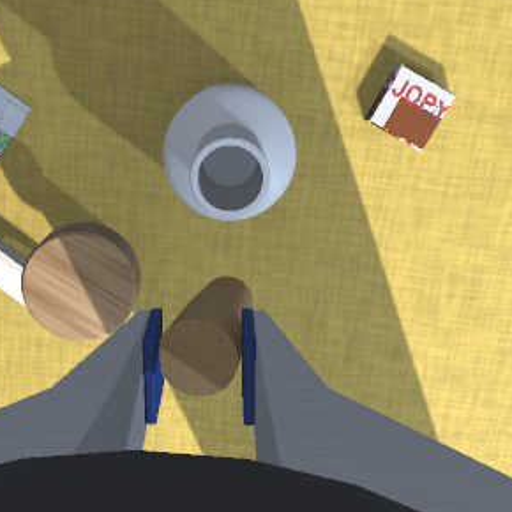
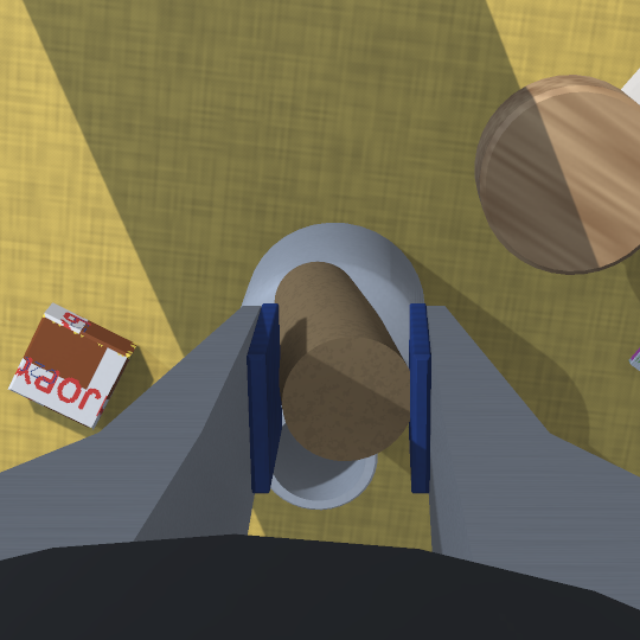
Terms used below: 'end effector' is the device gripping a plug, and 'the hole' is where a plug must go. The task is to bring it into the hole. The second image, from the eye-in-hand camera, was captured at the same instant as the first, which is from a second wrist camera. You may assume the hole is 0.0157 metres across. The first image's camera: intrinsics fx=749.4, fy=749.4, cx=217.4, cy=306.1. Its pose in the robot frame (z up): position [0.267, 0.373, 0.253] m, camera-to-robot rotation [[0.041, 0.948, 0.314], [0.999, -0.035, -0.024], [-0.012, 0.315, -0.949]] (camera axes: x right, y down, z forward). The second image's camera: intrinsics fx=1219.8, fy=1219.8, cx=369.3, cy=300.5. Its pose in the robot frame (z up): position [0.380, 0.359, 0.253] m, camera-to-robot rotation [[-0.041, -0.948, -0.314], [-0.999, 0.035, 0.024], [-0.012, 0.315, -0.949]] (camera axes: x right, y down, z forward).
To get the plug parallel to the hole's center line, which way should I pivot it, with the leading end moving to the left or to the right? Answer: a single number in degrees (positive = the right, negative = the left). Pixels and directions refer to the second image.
9

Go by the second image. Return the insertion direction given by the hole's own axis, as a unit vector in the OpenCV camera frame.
[0.01, -0.31, 0.95]

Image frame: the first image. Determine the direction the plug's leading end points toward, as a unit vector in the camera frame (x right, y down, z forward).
[0.17, -0.31, 0.94]

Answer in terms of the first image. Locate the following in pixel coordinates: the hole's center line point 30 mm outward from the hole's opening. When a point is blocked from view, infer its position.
(230, 201)

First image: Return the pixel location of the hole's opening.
(230, 178)

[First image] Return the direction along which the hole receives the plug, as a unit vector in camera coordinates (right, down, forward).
[0.01, -0.31, 0.95]

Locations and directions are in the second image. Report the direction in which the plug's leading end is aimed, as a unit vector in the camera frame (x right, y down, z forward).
[-0.15, -0.32, 0.94]

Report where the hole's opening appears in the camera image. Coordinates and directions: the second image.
(317, 457)

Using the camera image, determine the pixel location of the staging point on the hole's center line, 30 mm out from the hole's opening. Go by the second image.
(306, 552)

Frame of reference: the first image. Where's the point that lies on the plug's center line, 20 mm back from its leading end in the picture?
(212, 328)

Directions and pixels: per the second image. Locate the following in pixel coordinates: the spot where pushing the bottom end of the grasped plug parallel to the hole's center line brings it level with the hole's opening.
(318, 288)

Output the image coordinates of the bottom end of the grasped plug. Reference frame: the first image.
(227, 301)

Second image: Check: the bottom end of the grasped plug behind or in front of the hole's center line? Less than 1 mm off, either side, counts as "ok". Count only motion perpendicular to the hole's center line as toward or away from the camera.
In front

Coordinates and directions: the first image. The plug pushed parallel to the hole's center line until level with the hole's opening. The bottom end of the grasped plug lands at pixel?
(227, 293)

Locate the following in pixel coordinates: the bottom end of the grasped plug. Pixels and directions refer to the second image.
(316, 301)
